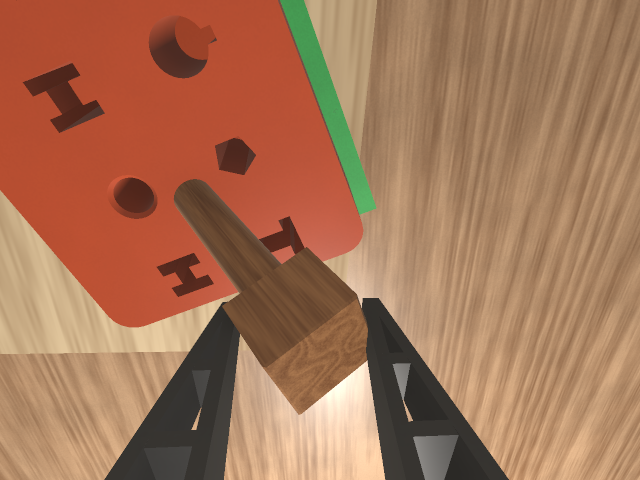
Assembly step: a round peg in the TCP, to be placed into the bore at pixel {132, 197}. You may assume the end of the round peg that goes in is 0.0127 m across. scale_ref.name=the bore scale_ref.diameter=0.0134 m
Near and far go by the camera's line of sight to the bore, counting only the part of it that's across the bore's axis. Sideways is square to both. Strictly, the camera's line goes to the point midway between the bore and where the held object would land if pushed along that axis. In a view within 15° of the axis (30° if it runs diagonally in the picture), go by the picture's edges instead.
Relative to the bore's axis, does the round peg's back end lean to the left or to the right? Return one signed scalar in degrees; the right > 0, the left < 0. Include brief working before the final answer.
Tip at (192, 196)
50 mm back along its center line: (260, 278)
If it were straight, that would be at (154, 287)
The difference has a component of 89.1 px to the right
At about 4.14 px/mm, that's 89.1 / 4.14 = 21.5 mm
Its back end leans asin(21.5 / 50) = 25° that way, so its tip points to the left
Answer: +25
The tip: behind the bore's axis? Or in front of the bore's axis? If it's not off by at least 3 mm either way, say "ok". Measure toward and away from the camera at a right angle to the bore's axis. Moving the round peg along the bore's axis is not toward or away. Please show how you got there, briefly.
Tip at (192, 196), bore at (132, 197)
Gap along the axis ≈ 5.6 mm
Pushed straight in, it lands at (195, 189)
Its miss has a component of 36.1 px toward the viewer
Scale that way ≈ 2.58 px/mm
Offset = 36.1 / 2.58 = 14.0 mm
Answer: in front
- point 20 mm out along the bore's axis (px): (113, 225)
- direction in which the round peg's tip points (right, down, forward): [-0.55, -0.48, 0.68]
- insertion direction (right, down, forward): [-0.08, -0.51, 0.86]
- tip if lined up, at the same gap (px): (127, 204)
